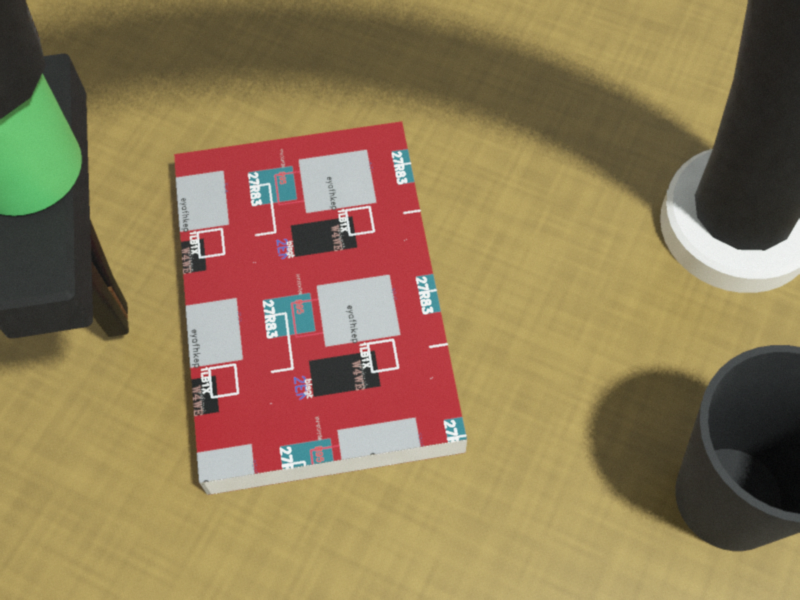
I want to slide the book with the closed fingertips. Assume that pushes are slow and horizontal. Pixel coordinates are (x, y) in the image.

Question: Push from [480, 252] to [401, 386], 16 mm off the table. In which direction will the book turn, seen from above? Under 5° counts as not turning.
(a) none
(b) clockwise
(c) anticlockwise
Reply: b
